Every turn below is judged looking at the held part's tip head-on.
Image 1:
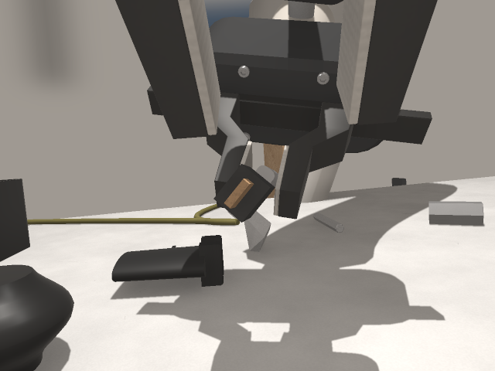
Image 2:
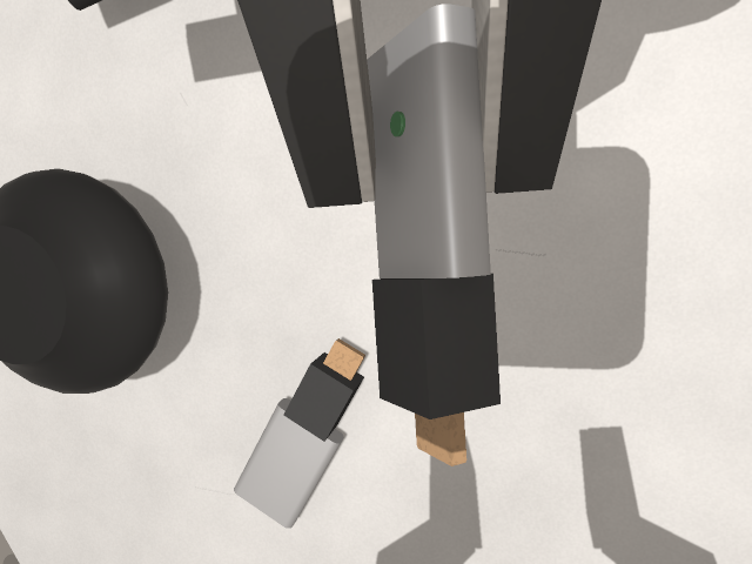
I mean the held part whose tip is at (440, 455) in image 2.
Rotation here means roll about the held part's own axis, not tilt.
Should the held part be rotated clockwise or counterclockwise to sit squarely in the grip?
counterclockwise

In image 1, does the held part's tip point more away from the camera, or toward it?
toward
